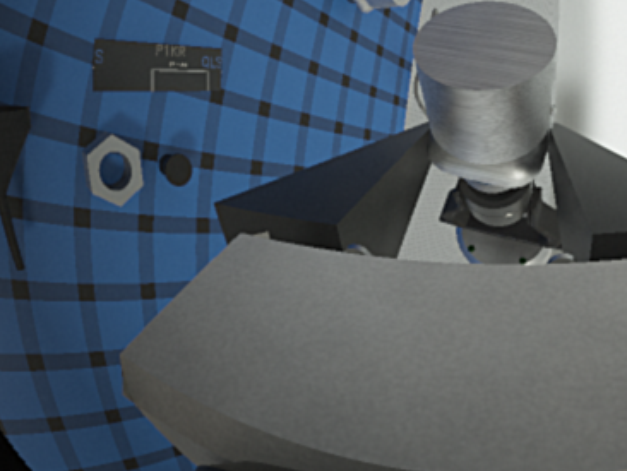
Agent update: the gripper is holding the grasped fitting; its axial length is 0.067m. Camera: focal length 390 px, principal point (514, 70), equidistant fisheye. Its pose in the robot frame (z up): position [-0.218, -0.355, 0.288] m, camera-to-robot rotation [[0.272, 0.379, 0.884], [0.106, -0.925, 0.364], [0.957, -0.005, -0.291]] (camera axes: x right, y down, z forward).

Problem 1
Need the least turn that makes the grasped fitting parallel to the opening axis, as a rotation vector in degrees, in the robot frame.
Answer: [1, -1, 9]
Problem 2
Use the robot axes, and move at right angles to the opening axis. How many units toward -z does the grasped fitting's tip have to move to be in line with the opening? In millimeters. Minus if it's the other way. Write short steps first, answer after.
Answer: Move to the right ≈ 0.0 mm, along [0.29, 0.31, 0.91]
Move away from the viewer ≈ 5.3 mm, along [0.22, 0.90, -0.38]
z: 0.0 × 0.91 + 5.3 × -0.38 = -2.0 mm
Answer: 2.0
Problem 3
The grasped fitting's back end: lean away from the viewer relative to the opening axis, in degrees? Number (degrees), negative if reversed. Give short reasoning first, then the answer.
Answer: If it were straight, the grasped fitting would be seen about 26° from end-on
It's seen about 34° from end-on
Its back end leans 34 - 26 = 8° away from the viewer, so its tip points toward the viewer
Answer: 8
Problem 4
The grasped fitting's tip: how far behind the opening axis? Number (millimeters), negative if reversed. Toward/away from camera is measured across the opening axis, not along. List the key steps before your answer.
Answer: Tip at (493, 166), opening at (494, 174)
Gap along the axis ≈ 19.9 mm
Pushed straight in, it lands at (496, 184)
Its miss has a component of 10.3 px toward the viewer
Scale that way ≈ 1.93 px/mm
Offset = 10.3 / 1.93 = 5.3 mm
Answer: -5.3
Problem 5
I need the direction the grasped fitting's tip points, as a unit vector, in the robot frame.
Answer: [0.87, -0.44, -0.20]
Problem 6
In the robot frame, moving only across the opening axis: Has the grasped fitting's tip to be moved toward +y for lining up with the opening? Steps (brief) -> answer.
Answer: Move to the right ≈ 0.0 mm, along [0.29, 0.31, 0.91]
Move away from the viewer ≈ 5.3 mm, along [0.22, 0.90, -0.38]
y: 0.0 × 0.31 + 5.3 × 0.9 = 4.8 mm
Answer: Yes
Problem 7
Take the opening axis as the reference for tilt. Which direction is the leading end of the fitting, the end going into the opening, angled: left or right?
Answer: left
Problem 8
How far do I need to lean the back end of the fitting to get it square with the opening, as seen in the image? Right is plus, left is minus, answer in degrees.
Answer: -4°
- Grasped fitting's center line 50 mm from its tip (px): (487, 80)
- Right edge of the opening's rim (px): (523, 168)
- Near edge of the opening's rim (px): (500, 200)
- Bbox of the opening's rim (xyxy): [466, 149, 523, 201]
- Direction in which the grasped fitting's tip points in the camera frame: [0.00, 0.74, 0.67]
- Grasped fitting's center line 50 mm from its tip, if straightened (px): (479, 97)
